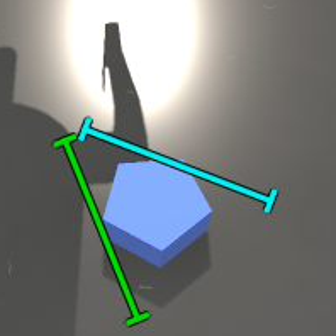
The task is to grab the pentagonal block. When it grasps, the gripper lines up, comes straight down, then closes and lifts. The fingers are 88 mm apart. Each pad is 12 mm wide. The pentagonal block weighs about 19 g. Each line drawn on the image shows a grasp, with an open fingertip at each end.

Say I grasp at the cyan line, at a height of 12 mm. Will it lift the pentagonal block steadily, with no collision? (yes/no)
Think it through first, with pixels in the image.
Open fingertips: (84, 129) and (270, 201)
Way in: clear.
The fingers overlap it by 4 mm from their tips.
They only catch its edge, so the first finger pushes it aside.
Answer: no
